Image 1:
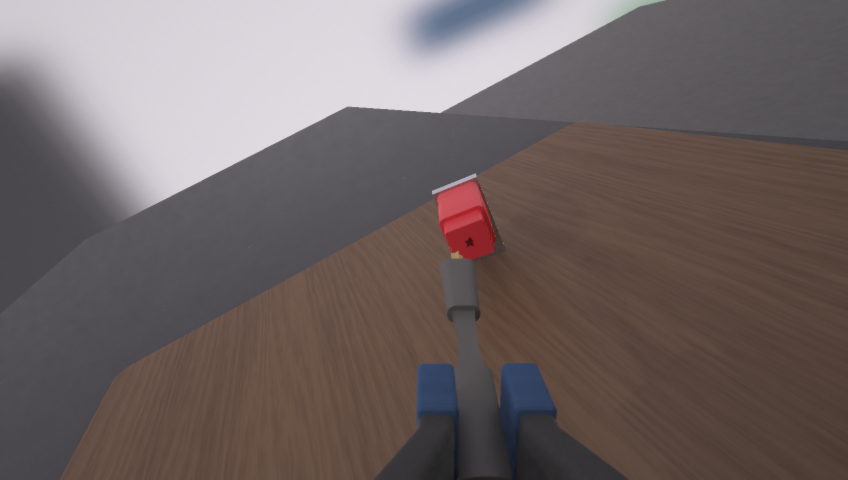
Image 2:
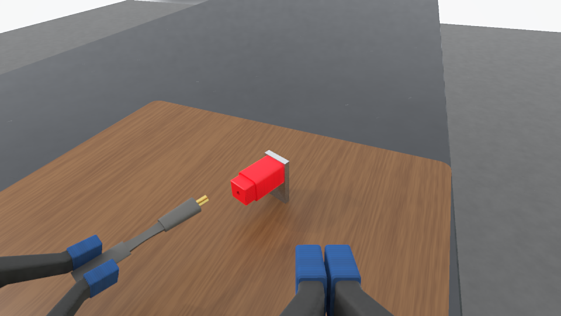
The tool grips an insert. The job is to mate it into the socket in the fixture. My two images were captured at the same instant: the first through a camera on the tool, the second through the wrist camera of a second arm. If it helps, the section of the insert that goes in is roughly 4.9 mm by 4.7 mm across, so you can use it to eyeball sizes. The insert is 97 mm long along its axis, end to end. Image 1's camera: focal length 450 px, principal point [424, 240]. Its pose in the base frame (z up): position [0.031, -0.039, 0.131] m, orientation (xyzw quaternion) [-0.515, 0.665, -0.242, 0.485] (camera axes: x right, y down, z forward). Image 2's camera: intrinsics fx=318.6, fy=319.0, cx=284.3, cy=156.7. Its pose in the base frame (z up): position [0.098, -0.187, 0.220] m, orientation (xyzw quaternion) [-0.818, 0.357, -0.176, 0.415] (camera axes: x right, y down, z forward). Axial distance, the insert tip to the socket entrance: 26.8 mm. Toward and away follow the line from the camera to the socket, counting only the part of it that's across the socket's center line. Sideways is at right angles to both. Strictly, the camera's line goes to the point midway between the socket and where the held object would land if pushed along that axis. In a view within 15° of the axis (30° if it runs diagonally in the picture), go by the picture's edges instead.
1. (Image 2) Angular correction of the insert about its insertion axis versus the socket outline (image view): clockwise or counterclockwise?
counterclockwise
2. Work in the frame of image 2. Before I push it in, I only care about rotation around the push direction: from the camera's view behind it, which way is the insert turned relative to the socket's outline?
Clockwise
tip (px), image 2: [206, 197]
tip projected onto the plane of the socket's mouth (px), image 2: [233, 181]
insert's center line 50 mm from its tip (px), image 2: [147, 234]
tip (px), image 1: [456, 255]
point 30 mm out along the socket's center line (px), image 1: [477, 276]
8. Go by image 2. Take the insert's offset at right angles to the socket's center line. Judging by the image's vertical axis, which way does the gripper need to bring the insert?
Down
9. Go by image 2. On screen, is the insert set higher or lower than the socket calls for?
higher
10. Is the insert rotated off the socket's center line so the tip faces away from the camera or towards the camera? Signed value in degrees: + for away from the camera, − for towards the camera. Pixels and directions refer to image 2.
0
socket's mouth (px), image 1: [470, 242]
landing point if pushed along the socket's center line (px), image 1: [452, 227]
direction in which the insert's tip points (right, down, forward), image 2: [0.68, -0.44, 0.58]
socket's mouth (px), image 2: [238, 193]
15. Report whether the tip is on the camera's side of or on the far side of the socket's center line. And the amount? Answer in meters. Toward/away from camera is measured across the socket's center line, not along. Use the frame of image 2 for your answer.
camera's side, 0.004 m
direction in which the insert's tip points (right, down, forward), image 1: [0.00, -0.45, 0.89]
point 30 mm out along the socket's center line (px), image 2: [209, 212]
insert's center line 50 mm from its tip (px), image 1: [466, 336]
